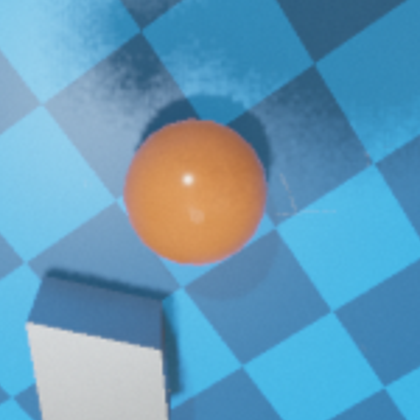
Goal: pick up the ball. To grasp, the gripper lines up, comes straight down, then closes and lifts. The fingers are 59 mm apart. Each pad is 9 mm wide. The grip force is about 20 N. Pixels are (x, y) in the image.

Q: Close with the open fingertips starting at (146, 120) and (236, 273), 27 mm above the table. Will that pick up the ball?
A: Yes
